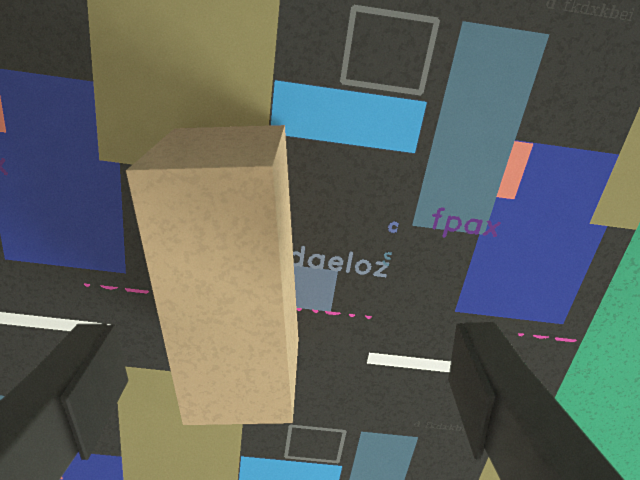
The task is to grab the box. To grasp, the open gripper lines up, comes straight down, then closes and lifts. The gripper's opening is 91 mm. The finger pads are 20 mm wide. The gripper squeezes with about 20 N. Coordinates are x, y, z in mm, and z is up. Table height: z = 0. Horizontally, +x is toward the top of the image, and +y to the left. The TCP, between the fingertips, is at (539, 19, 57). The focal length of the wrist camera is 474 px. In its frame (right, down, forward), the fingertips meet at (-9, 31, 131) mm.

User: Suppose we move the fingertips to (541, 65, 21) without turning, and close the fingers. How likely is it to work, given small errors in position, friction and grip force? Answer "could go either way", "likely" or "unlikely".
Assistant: could go either way

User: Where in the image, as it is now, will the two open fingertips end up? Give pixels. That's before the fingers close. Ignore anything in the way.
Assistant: (24, 278) and (290, 277)

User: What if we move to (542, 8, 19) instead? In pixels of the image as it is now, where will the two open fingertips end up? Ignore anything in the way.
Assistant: (193, 273) and (457, 272)

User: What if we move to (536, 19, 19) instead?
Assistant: (164, 287) and (424, 287)

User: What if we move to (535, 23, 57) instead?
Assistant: (112, 364) and (436, 364)

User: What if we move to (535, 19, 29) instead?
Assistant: (155, 308) and (429, 307)

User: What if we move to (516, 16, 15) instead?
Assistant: (185, 327) and (426, 326)

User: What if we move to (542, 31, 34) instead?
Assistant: (110, 299) and (396, 298)

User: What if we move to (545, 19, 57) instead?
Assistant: (118, 336) and (454, 335)
